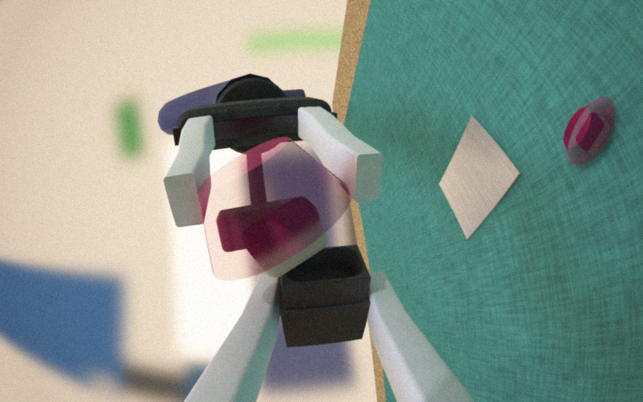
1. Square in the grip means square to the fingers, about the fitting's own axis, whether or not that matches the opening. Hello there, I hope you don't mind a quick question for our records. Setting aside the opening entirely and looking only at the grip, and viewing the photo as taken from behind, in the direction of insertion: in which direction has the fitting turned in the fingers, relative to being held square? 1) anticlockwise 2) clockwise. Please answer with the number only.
1
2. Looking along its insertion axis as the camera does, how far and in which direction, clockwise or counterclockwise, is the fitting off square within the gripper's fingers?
It's 12° counterclockwise off square in the fingers.
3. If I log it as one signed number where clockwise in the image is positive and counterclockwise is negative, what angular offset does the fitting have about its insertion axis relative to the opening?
-21°
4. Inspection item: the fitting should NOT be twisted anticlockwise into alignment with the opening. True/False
True
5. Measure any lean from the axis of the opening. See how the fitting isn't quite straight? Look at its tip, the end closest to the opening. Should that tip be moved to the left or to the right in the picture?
Left
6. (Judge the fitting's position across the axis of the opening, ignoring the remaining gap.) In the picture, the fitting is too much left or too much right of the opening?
Too much left
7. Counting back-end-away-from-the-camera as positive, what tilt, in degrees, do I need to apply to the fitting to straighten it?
11 degrees
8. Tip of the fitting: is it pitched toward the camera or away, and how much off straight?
Away, 11°
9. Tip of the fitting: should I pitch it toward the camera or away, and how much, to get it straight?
Toward, 11°
